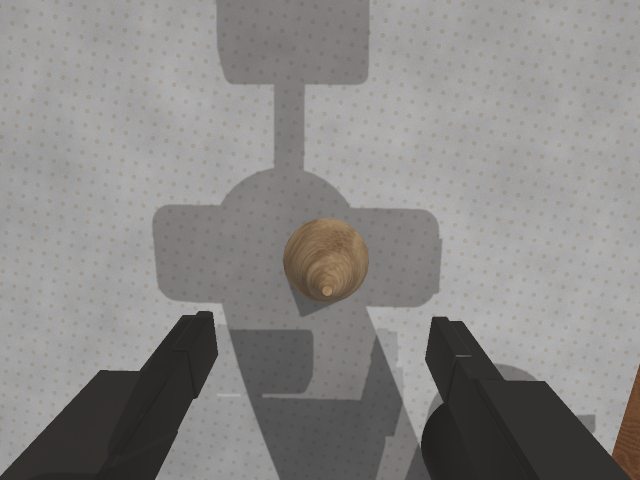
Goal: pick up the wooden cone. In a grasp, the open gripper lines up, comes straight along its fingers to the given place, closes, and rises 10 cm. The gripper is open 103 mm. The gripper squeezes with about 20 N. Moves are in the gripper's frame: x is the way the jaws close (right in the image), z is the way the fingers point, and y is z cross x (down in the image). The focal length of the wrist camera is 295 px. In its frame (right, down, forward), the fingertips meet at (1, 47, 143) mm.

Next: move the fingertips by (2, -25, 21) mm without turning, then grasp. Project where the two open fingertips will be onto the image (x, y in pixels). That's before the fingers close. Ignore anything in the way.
(228, 268) and (425, 272)

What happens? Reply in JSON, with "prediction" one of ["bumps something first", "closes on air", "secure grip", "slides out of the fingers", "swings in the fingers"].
{"prediction": "secure grip"}

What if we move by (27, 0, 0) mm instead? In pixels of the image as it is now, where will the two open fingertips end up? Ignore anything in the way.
(271, 335) and (484, 340)

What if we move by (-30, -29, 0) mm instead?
(142, 280) and (369, 285)

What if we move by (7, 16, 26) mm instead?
(246, 329) and (421, 333)

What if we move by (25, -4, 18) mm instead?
(272, 306) and (463, 310)

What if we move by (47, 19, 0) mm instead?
(312, 366) and (517, 371)
